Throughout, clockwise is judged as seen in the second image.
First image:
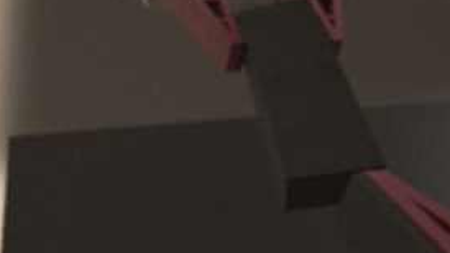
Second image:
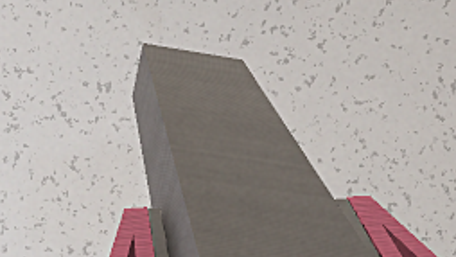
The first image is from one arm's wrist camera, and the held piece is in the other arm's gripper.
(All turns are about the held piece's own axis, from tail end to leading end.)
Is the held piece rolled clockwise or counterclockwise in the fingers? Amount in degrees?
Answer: 12° clockwise
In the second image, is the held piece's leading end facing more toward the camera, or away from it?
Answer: Away
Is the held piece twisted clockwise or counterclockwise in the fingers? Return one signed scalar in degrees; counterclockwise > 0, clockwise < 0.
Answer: -12
